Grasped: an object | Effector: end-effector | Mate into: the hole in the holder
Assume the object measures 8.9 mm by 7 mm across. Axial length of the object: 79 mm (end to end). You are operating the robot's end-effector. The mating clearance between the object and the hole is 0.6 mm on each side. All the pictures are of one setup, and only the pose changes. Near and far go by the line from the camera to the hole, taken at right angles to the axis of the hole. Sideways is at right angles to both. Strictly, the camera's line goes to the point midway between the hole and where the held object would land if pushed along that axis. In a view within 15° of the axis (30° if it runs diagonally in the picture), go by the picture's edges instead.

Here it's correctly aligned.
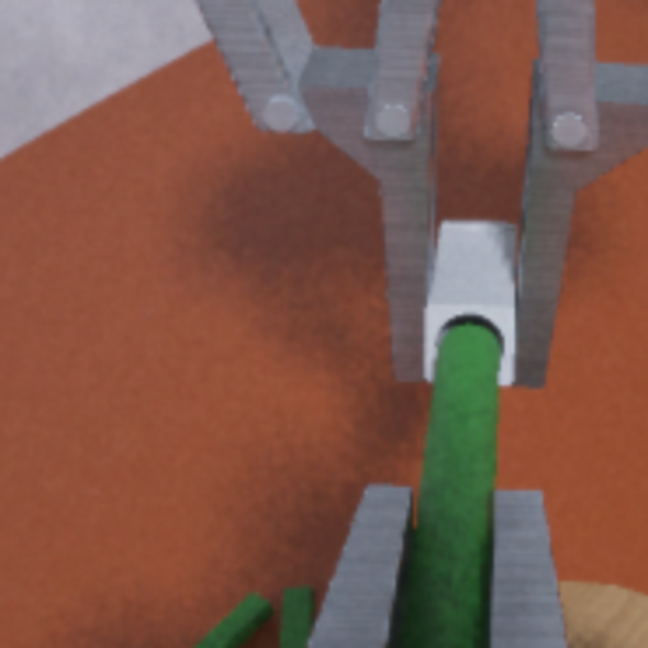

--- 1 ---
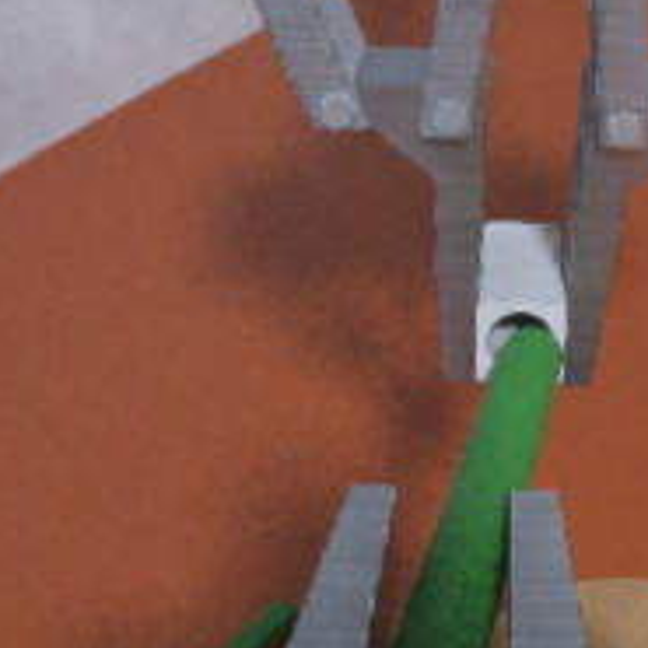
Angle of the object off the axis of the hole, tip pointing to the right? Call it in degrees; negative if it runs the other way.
9

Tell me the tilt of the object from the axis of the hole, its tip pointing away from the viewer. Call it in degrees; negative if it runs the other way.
0

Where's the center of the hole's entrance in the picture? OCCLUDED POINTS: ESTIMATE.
(520, 343)

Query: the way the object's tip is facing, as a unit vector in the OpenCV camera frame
[0.13, -0.40, 0.91]

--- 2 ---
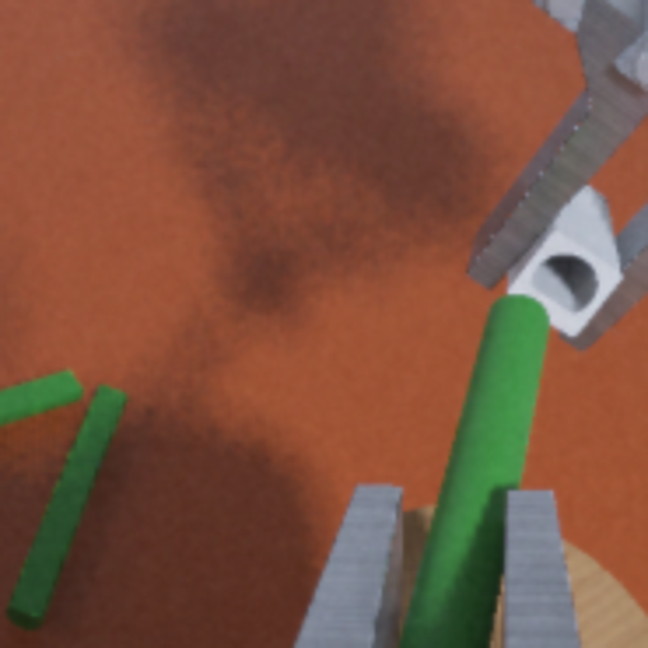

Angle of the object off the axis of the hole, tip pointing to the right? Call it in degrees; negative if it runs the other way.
7

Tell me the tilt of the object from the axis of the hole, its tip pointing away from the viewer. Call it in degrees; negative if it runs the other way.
-7

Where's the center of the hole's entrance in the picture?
(564, 284)

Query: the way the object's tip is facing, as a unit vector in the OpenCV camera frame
[0.10, -0.51, 0.85]

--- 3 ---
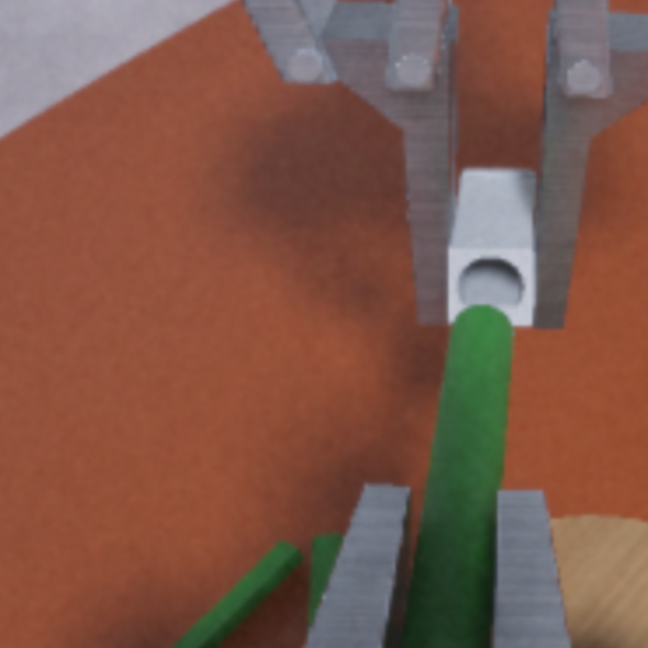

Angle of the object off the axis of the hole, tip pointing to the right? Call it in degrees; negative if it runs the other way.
1

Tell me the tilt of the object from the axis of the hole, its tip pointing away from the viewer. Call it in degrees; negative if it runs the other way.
-2

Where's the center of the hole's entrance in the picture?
(490, 287)

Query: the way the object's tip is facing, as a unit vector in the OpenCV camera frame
[0.01, -0.48, 0.88]

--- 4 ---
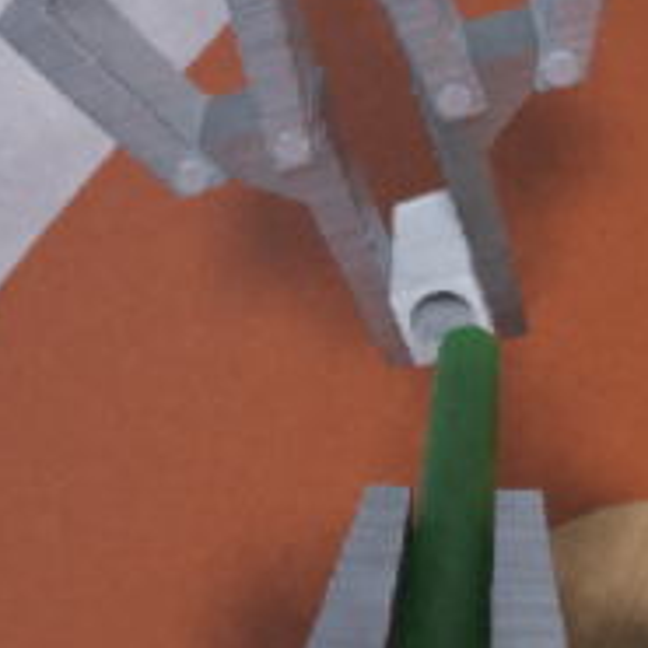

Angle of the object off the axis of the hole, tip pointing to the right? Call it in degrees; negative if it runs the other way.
4

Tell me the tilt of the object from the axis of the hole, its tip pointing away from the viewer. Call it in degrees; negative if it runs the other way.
4

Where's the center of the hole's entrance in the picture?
(442, 320)

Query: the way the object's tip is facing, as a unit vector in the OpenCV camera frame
[-0.02, -0.41, 0.91]

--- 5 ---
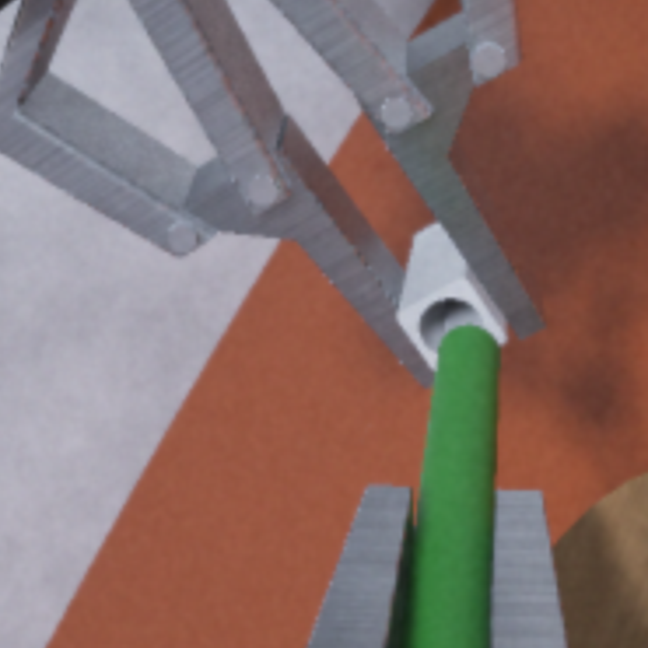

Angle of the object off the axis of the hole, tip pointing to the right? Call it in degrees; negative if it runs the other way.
0

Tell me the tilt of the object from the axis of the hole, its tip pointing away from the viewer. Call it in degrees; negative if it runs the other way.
0

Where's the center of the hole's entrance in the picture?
(451, 328)

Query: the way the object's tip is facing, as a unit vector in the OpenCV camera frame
[-0.02, -0.41, 0.91]

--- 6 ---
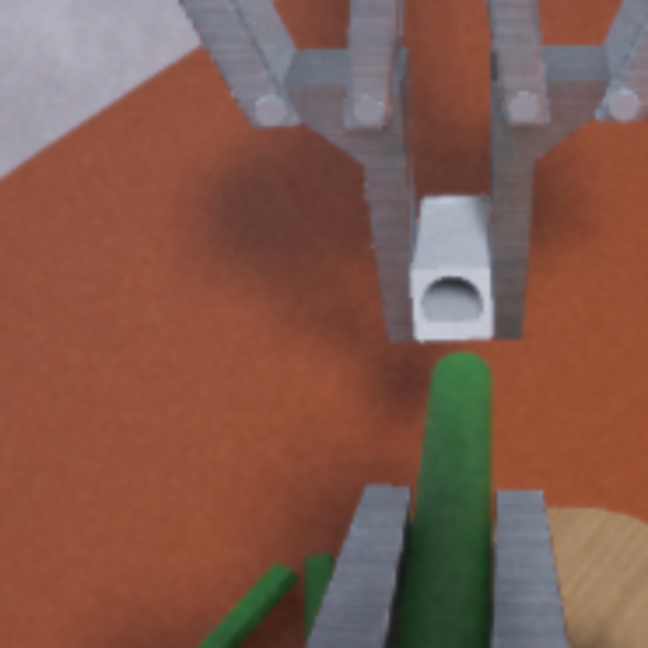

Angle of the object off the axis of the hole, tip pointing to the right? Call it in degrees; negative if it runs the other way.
1

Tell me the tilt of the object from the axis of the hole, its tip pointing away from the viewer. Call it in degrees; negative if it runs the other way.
6

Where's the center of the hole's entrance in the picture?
(452, 304)

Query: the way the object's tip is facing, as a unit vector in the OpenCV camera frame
[-0.05, -0.32, 0.95]

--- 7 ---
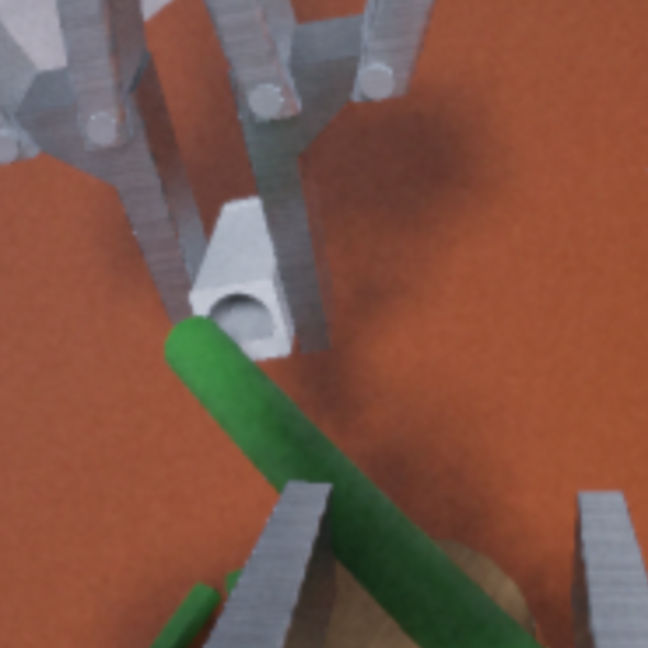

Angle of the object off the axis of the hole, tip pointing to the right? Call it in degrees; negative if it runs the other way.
-33

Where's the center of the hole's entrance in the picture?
(240, 323)

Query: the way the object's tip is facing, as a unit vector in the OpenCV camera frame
[-0.64, -0.44, 0.64]
